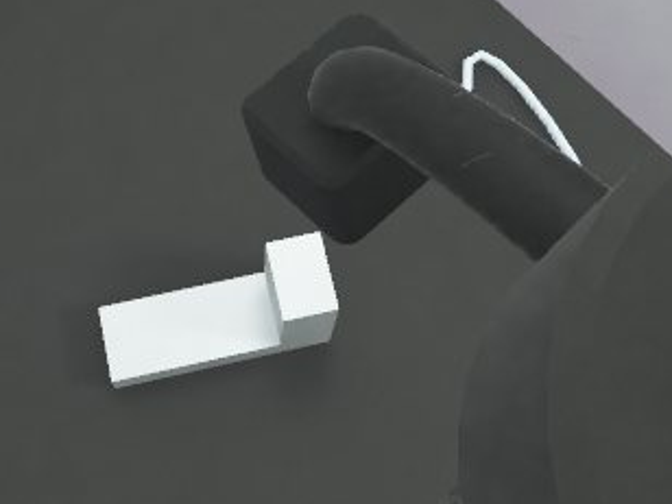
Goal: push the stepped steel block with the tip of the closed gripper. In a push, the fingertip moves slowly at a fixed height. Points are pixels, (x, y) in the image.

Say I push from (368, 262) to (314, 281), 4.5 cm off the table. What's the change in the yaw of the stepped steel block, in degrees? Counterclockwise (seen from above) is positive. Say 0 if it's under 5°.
0
